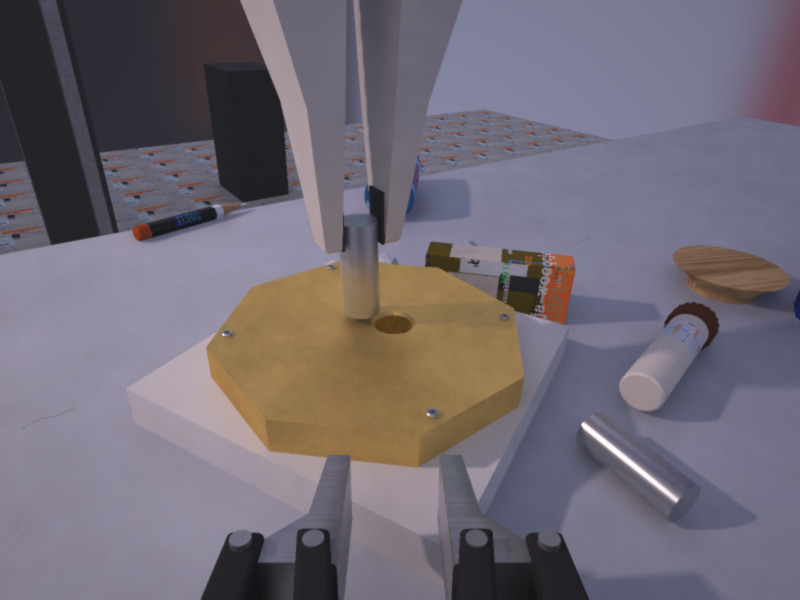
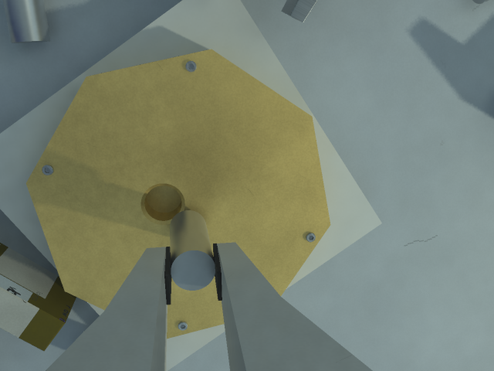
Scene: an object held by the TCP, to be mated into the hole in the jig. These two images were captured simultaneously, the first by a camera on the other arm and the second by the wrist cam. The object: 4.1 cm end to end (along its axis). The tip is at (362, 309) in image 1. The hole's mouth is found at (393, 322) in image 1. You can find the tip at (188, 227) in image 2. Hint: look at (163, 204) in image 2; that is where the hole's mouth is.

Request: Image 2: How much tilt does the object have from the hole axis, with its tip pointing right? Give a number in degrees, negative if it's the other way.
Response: -2

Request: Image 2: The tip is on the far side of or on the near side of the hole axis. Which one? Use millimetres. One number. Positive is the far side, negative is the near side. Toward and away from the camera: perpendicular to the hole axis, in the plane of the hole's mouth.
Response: 8.9

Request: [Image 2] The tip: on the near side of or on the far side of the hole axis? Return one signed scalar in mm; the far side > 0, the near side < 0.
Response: 8.9

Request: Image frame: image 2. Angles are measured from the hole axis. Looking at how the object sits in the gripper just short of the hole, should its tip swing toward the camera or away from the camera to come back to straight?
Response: Its tip should swing 2° away from the camera.

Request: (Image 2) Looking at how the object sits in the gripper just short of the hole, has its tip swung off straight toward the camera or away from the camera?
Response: Its tip has swung 2° toward the camera.

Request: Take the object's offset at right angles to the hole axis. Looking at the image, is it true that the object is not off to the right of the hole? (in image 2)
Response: No

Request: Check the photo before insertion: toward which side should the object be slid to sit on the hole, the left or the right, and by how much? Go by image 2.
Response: The left, 11.0 mm
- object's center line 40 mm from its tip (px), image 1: (357, 221)
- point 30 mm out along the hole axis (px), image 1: (395, 258)
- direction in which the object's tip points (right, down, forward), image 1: [0.02, 0.88, 0.47]
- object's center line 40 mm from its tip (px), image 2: (193, 270)
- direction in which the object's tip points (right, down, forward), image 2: [-0.16, -0.30, 0.94]
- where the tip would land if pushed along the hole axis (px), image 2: (188, 224)
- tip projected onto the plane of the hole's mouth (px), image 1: (362, 316)
